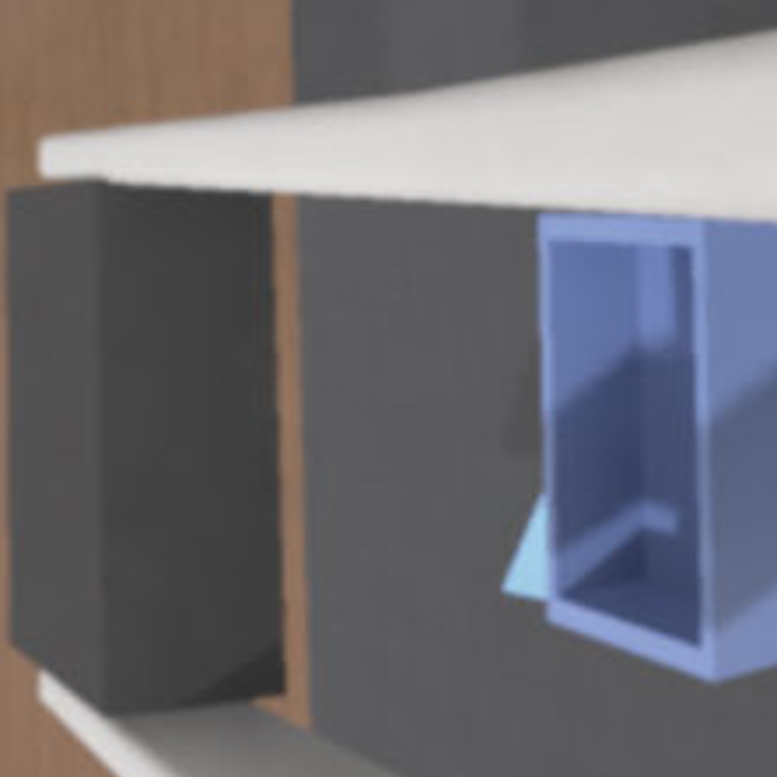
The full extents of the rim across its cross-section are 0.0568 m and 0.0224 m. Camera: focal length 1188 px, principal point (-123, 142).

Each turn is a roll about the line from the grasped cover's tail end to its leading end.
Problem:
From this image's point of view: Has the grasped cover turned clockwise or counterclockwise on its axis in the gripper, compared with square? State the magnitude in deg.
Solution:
5° counterclockwise

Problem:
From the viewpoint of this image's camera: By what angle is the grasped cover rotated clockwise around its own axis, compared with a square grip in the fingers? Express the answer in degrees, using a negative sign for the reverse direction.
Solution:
-5

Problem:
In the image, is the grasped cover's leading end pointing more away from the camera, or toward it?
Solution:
away
